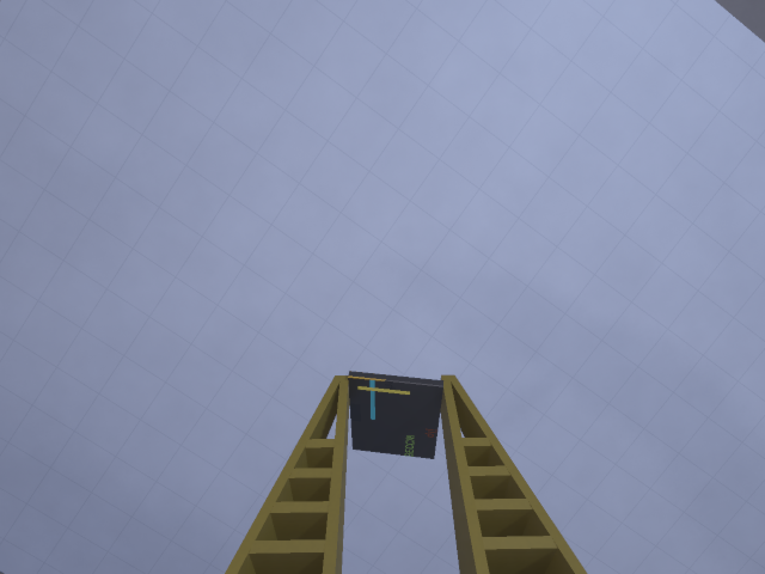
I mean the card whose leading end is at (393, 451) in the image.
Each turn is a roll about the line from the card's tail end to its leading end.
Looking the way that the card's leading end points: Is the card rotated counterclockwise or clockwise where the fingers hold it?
Clockwise

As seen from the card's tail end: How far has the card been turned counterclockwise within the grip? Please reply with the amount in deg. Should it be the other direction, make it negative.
-8.6

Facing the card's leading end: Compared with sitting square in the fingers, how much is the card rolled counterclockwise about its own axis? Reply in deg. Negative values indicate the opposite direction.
+8.6

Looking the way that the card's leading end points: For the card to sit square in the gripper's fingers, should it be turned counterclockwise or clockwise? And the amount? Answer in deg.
8.6° counterclockwise
